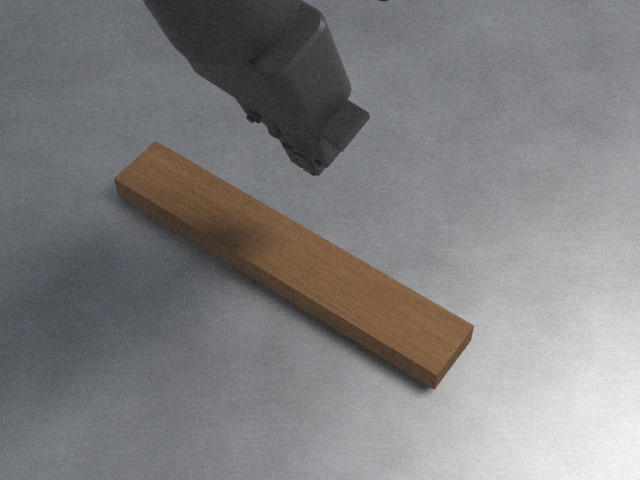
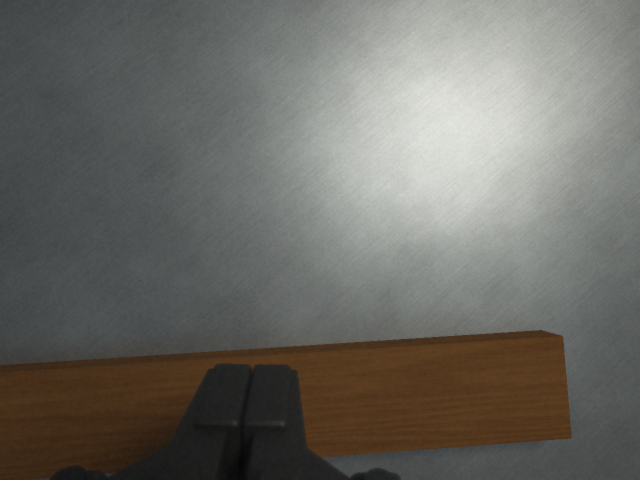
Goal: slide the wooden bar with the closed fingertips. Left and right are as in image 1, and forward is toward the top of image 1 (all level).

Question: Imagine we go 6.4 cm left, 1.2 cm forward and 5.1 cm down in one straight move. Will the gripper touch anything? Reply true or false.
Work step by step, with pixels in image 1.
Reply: Path of the gripper's tip: [312, 156] to [201, 201]
Height above the table: 7.7 cm to 2.5 cm
Nothing is in the way.
Answer: false
